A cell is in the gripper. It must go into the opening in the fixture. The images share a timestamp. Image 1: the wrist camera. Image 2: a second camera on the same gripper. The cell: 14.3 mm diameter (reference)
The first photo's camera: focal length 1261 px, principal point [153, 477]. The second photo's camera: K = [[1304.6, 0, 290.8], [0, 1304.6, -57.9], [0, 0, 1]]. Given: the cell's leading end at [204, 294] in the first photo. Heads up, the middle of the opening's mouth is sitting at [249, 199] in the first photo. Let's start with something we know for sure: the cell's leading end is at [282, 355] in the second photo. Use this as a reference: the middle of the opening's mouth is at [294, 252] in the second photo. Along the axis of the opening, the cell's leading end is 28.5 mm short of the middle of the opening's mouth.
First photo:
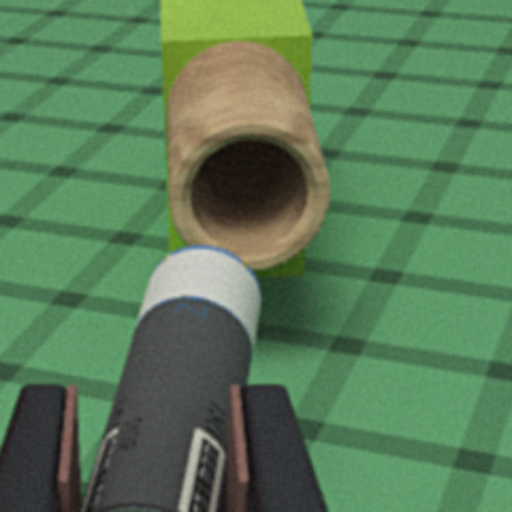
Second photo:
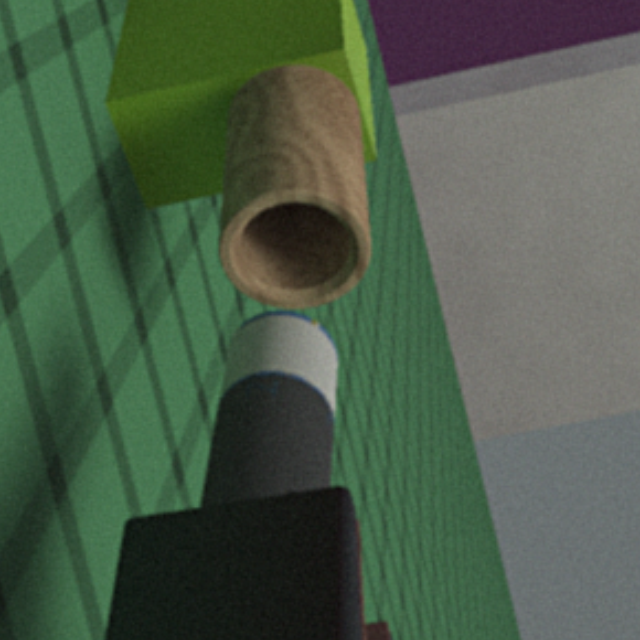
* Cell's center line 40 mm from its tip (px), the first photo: [158, 494]
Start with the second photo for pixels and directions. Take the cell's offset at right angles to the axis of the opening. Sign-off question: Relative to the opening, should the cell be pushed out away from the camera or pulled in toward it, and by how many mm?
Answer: Out away from the camera, 7.2 mm
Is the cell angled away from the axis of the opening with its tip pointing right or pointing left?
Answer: Right
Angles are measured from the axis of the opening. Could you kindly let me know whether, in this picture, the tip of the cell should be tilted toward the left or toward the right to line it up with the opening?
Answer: The tip should be tilted toward the left.
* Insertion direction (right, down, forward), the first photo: [0.00, -0.60, 0.80]
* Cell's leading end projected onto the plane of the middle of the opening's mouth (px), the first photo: [198, 199]
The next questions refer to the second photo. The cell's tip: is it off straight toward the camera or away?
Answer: Away, by 8°.
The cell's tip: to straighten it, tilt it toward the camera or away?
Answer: Toward, by 8°.
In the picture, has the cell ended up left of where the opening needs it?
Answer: Yes
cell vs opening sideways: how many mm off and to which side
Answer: 1.7 mm, left
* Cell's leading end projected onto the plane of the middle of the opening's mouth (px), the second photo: [283, 214]
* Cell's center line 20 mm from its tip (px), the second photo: [270, 464]
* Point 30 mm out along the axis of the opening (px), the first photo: [264, 300]
